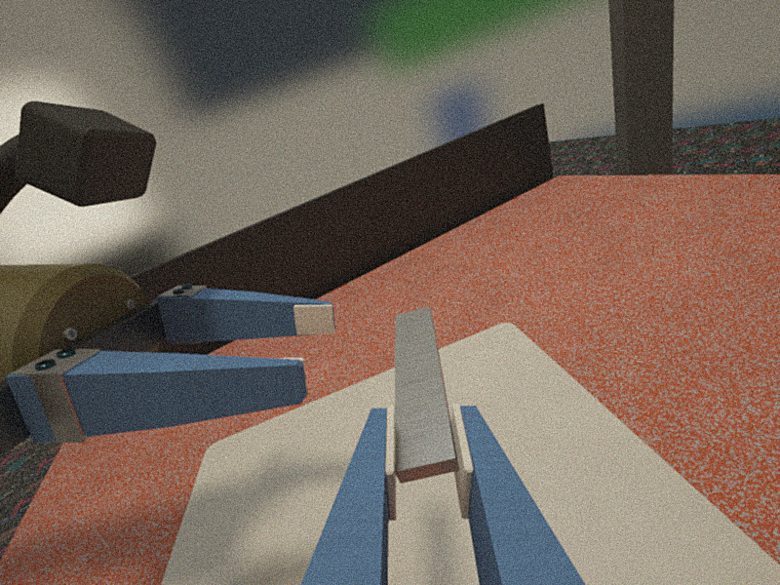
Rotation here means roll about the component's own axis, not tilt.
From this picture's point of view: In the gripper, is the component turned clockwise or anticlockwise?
Anticlockwise

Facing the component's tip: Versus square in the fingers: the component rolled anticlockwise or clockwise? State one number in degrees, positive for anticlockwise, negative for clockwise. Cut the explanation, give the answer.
-16

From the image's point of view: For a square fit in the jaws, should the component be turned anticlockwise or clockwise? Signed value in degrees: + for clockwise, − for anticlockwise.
16

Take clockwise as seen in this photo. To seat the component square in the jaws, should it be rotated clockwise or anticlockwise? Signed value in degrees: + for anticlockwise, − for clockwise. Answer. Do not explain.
-16

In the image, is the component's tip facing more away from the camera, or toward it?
Away
